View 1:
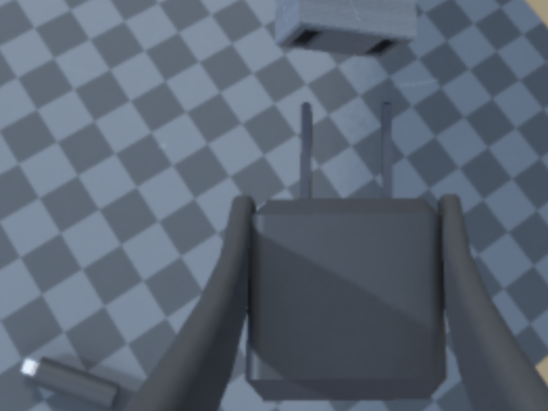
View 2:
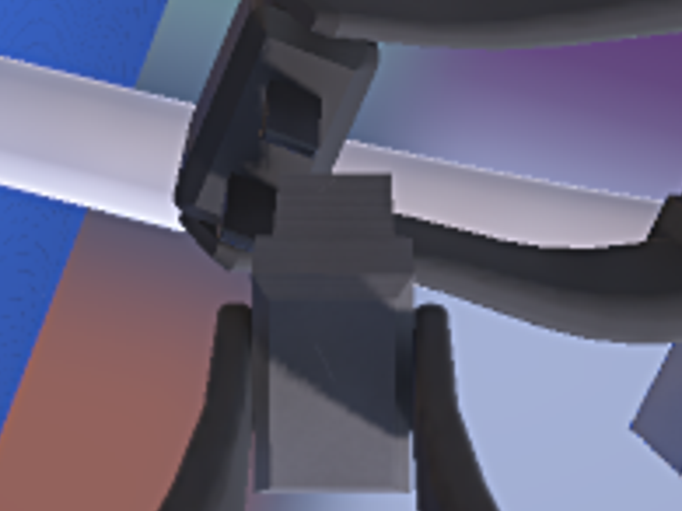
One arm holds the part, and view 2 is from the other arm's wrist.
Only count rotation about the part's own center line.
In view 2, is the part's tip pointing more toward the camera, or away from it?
toward

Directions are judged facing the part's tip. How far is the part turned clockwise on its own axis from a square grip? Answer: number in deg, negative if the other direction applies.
0
